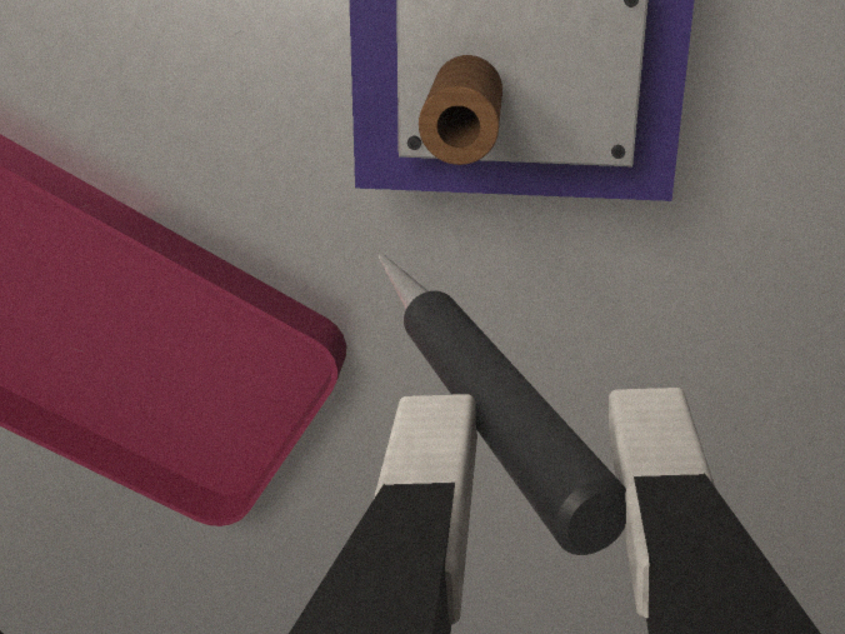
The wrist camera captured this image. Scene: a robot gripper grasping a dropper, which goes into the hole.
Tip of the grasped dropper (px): [381, 255]
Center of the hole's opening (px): [458, 126]
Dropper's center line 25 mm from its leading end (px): [418, 301]
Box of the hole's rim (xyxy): [437, 105, 480, 147]
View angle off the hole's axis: 16°
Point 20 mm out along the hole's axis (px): [453, 147]
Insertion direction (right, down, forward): [-0.02, -0.38, 0.93]
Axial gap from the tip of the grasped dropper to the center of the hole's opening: 8.3 cm
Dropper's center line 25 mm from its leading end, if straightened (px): [358, 316]
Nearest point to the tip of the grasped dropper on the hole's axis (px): [428, 241]
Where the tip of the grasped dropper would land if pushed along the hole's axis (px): [425, 137]
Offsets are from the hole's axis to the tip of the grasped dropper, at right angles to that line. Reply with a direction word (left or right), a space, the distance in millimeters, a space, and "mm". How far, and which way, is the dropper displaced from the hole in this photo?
left 8 mm
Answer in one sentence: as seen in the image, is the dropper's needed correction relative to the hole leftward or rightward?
Its needed correction is rightward.
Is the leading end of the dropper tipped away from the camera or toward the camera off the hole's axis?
Away
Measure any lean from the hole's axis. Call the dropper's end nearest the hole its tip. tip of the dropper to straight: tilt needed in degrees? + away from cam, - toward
-11°
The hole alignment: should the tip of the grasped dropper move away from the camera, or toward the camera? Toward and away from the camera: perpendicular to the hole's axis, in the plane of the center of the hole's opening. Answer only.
Toward
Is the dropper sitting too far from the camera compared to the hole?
Yes
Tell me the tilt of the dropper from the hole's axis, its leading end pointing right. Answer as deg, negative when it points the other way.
-20
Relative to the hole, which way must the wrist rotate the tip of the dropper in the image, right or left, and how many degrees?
Right, 20 degrees
